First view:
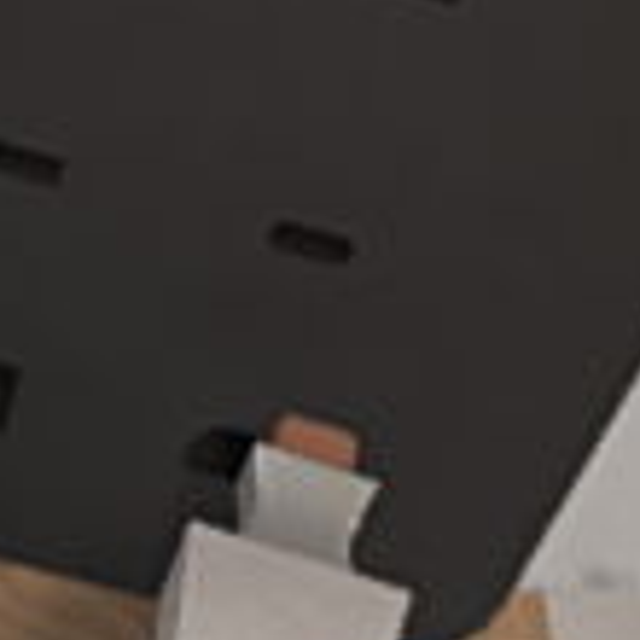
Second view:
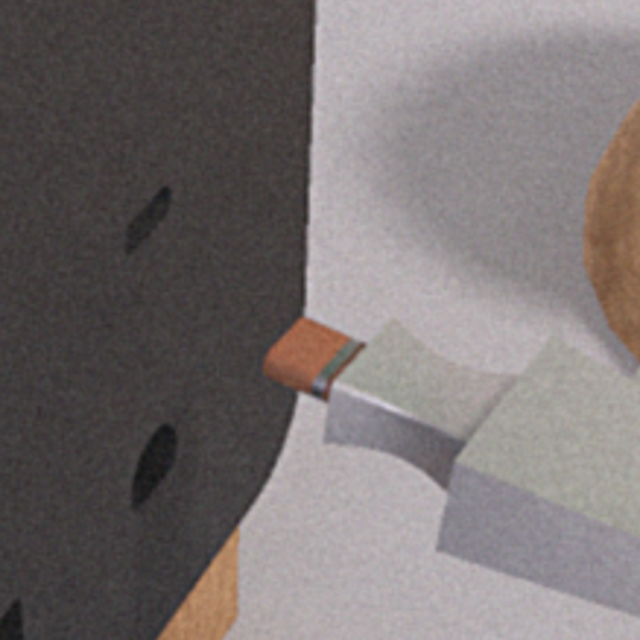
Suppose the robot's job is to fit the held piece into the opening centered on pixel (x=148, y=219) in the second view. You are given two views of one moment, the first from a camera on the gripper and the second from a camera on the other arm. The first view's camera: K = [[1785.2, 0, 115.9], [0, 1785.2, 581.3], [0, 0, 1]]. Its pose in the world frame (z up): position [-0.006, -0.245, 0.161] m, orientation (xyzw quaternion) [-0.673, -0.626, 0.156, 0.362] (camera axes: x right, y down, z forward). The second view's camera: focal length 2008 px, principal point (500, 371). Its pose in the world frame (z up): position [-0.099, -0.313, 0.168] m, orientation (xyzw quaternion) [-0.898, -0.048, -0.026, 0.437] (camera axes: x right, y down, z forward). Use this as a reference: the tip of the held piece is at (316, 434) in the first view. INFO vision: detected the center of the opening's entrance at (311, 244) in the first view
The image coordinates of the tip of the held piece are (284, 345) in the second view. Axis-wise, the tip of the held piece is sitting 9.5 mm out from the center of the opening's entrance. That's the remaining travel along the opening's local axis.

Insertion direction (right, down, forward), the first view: [0.11, -0.69, 0.72]
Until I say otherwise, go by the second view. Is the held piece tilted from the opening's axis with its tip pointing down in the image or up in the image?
Up
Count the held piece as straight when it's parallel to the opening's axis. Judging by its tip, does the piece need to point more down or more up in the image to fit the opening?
down
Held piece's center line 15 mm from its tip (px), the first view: (291, 556)
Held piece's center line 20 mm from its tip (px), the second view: (501, 443)
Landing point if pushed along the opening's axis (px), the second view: (179, 313)
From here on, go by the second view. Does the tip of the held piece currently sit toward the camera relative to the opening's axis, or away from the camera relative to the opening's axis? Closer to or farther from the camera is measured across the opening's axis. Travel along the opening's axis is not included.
Away
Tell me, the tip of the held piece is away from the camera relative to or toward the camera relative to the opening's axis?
Away
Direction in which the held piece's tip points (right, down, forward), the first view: [0.21, -0.72, 0.66]
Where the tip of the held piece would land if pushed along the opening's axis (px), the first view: (319, 369)
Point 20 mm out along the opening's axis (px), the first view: (303, 384)
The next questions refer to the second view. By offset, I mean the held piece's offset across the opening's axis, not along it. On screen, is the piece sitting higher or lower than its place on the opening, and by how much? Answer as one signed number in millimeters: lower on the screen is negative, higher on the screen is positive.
-7 mm
